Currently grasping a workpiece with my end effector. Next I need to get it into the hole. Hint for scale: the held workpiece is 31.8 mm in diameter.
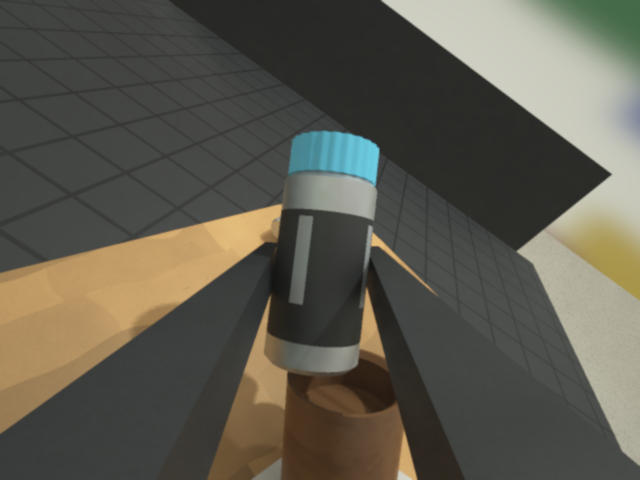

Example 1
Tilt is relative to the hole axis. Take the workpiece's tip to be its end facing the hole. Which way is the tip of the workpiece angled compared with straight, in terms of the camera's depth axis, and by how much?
Toward the camera, 13.0°

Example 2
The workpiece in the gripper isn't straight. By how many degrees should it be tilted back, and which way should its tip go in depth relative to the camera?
13.0°, tip away from the camera

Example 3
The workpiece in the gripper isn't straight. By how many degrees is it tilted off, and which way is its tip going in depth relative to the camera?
13.0°, tip toward the camera

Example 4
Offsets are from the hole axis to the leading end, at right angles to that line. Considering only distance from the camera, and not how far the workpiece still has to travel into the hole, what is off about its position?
It is too close to the camera

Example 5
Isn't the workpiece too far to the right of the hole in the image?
No

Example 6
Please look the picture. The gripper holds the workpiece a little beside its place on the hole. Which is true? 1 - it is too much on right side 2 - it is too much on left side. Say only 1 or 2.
2

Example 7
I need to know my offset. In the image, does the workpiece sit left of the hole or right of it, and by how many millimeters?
Left of it, 13.1 mm

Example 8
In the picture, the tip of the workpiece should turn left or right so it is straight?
right

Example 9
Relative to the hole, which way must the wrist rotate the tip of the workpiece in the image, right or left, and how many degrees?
Right, 1.7 degrees

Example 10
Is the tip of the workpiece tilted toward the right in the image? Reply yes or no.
no
